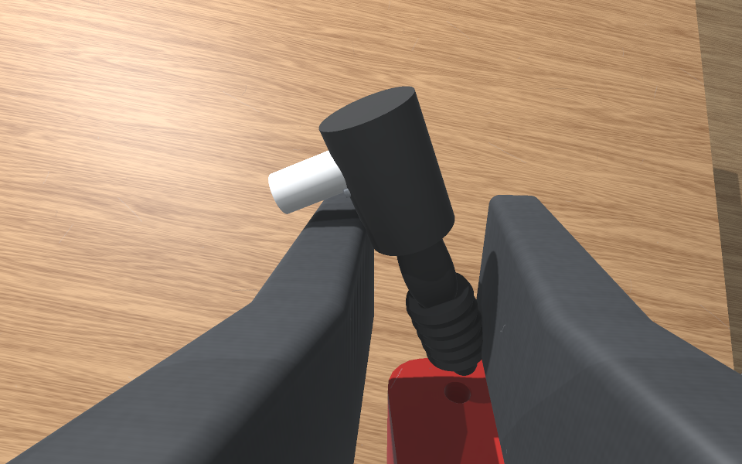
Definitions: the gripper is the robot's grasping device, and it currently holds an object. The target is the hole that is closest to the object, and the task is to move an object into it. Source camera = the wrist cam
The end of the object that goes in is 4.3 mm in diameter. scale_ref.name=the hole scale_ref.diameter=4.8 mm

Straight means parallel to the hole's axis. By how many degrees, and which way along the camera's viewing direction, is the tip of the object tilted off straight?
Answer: 8.7° away from the camera
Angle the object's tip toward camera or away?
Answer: toward
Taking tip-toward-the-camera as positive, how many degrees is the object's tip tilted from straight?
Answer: -8.7 degrees
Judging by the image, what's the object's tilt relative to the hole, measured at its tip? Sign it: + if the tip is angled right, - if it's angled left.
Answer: 18.7°
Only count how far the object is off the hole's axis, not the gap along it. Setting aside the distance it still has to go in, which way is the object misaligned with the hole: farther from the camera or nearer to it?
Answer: Nearer
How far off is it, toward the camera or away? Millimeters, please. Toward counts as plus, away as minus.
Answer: +3.2 mm
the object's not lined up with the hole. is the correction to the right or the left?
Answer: to the left
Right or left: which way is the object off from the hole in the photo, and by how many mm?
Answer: Right, 0.7 mm
